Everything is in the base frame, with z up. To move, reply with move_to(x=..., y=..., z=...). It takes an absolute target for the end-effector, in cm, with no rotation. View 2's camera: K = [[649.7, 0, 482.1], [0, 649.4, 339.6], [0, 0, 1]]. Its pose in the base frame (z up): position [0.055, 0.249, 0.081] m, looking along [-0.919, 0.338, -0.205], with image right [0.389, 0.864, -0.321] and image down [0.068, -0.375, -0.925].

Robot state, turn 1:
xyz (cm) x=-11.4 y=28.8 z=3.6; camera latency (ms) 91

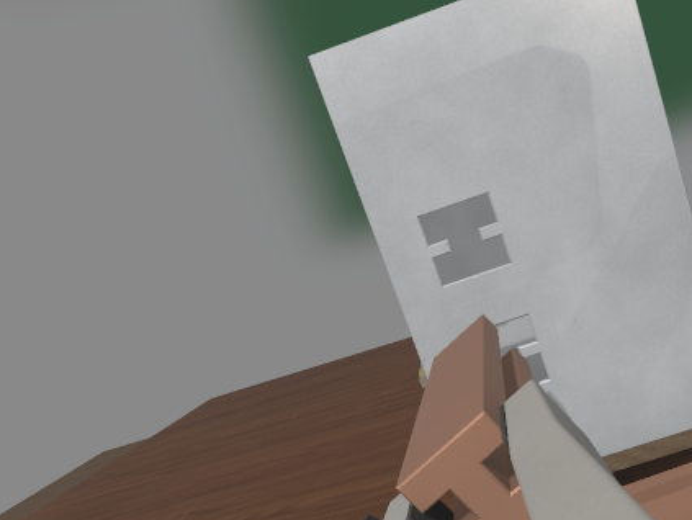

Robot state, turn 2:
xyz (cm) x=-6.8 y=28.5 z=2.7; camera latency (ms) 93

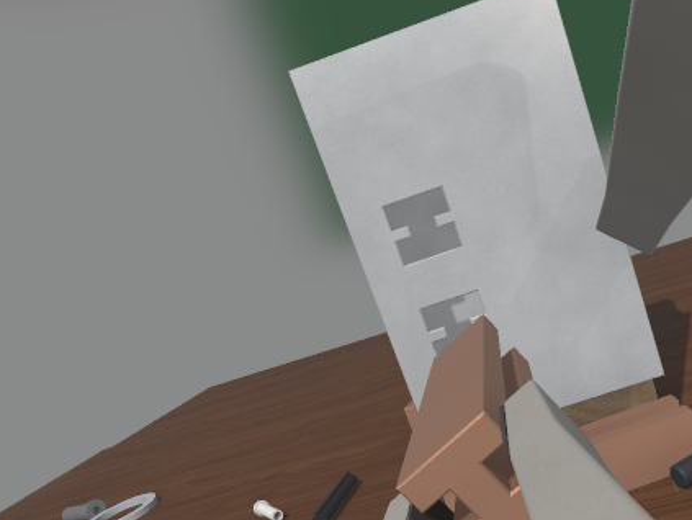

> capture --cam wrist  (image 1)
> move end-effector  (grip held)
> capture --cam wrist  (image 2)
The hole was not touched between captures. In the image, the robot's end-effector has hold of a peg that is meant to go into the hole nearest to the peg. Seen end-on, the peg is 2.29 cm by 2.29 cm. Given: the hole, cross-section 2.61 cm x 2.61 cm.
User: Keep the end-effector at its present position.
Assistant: move_to(x=-6.8, y=28.5, z=2.7)

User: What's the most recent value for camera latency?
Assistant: 93 ms

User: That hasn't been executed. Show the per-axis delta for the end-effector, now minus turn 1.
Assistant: x=4.6 y=-0.3 z=-0.9

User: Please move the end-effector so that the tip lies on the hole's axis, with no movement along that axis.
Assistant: move_to(x=-7.2, y=27.6, z=2.8)
